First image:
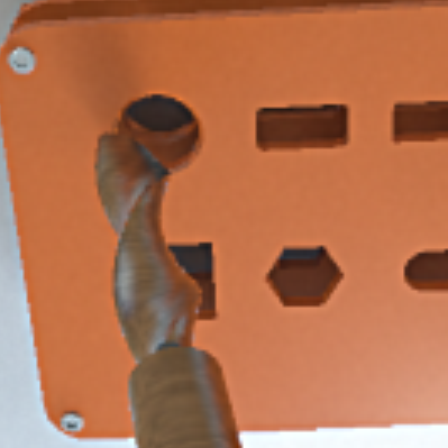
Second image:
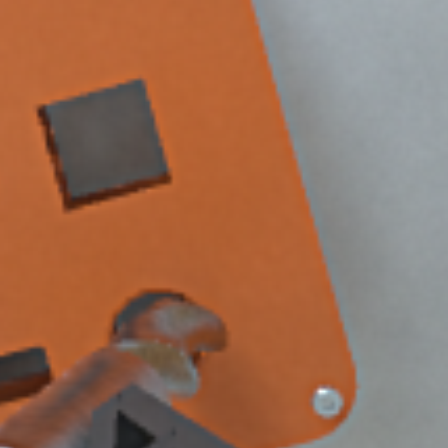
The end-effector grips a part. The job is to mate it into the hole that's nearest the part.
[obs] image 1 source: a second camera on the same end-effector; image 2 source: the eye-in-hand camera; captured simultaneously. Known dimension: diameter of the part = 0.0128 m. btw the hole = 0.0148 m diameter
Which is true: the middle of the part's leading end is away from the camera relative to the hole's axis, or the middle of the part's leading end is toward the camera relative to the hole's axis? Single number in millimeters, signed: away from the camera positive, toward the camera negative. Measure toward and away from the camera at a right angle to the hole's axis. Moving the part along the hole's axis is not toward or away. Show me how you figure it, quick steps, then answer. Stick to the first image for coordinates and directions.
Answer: The first image: leading end at [128, 153], hole at [158, 134]
The second image: leading end at [189, 325], hole at [159, 340]
Let g be the gap along the axis, d the offset away from the first image's camera, and s the offset to the right in the first image
s ≈ -4.8 mm
In the first image it looks 3.8 mm out along the axis: 0.41 g + 0.91 d + 0.03 s = 3.8
In the second image it looks -2.0 mm out along the axis: 0.24 g - 0.97 d + 0.02 s = -2.0
Solving: g = 3.4 mm, d = 2.8 mm
Answer: +2.8
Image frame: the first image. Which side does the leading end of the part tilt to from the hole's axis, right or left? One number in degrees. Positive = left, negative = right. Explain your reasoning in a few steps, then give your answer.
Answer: Leading end at [128, 153]
50 mm back along its center line: [166, 340]
If it were straight, that would be at [106, 311]
The difference has a component of 63.9 px right
At about 7.33 px/mm, that's 63.9 / 7.33 = 8.7 mm
Its rear end leans asin(8.7 / 50) = 10° that way, so its leading end points left
Answer: +10
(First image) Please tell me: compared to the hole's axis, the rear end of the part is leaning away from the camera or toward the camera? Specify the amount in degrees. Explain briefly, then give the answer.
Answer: Leading end at [128, 153]
50 mm back along its center line: [166, 340]
If it were straight, that would be at [106, 311]
The difference has a component of 27.2 px away from the camera
At about 6.09 px/mm, that's 27.2 / 6.09 = 4.5 mm
Its rear end leans asin(4.5 / 50) = 5° that way, so its leading end points toward the camera
Answer: away, 5 degrees
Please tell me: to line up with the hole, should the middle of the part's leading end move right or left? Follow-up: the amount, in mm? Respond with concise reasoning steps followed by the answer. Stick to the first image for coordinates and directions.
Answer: Leading end at [128, 153], hole at [158, 134]
Gap along the axis ≈ 3.2 mm
Pushed straight in, it lands at [129, 146]
Its miss has a component of 27.0 px left
Scale that way ≈ 5.62 px/mm
Offset = 27.0 / 5.62 = 4.8 mm
Answer: right, 4.8 mm
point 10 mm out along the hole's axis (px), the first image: [155, 159]
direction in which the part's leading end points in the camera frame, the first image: [-0.17, -0.55, 0.82]
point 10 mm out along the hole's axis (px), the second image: [160, 357]
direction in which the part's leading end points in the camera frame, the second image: [0.24, 0.05, 0.97]
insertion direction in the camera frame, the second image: [0.06, -0.03, 1.00]
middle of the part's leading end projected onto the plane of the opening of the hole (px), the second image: [188, 320]
